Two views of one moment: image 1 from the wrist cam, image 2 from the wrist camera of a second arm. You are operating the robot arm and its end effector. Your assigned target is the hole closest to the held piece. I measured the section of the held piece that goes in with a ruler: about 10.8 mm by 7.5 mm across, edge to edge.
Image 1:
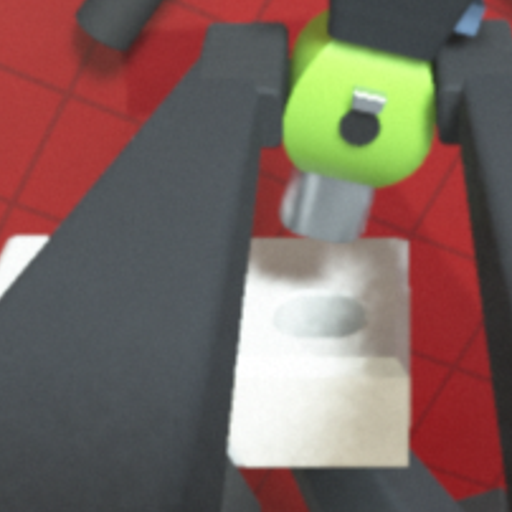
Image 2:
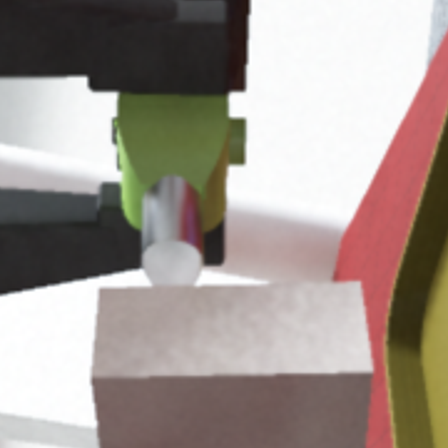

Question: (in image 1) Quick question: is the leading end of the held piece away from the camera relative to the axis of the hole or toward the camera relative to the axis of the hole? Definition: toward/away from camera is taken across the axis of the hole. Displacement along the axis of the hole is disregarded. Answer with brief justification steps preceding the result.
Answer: Image 1: tip at [320, 223], hole at [319, 313]
Image 2: tip at [172, 266], hole at [194, 355]
Let g be the gap along the axis, d the offset away from image 1's camera, and s the offset to the right in image 1
s ≈ 0.5 mm
In image 1 it looks 10.8 mm out along the axis: 0.78 g + 0.62 d = 10.8
In image 2 it looks -2.9 mm across the axis (right is positive): 1.0 d + 0.04 s = -2.9
Solving: g = 16.2 mm, d = -2.9 mm
=> Toward
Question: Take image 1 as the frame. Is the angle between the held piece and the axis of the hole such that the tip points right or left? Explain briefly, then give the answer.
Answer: Tip at [320, 223]
20 mm back along its center line: [363, 83]
If it were straight, that would be at [316, 78]
The difference has a component of 46.6 px right
At about 8.61 px/mm, that's 46.6 / 8.61 = 5.4 mm
Its tail end leans asin(5.4 / 20) = 16° that way, so its tip points left
=> Left
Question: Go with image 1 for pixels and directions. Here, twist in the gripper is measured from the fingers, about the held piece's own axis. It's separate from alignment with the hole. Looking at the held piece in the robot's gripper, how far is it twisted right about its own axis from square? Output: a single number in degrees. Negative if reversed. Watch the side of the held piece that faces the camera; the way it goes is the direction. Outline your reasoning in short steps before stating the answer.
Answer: Across its tip, its midline runs from [280, 214] to [360, 231]
Square in the fingers, that would run from [280, 214] to [360, 231]
So it's rolled about 0°
=> 0
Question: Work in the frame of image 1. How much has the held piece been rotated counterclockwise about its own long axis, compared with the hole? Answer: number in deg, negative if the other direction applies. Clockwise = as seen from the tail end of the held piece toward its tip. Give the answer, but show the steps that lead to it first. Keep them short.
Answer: Across its tip, its midline runs from [280, 214] to [360, 231]
Matched to the hole, that would run from [280, 213] to [360, 232]
So it's rolled about 2° counterclockwise
=> 2
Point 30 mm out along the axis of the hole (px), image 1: [312, 112]
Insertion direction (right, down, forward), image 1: [0.00, 0.91, 0.42]
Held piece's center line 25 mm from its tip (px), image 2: [175, 116]
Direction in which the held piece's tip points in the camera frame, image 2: [0.03, 0.89, -0.45]
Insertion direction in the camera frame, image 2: [0.04, 0.74, -0.67]
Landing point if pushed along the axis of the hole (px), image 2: [169, 351]
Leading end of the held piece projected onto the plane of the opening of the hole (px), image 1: [323, 328]
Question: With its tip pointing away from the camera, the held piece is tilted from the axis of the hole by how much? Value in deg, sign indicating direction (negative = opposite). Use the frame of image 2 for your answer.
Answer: 16
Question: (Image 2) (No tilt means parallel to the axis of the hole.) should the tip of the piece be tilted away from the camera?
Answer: no
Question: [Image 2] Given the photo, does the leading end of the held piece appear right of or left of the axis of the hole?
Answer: Left
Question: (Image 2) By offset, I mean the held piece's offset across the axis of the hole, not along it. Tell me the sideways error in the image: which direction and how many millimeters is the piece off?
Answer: Left, 2.9 mm
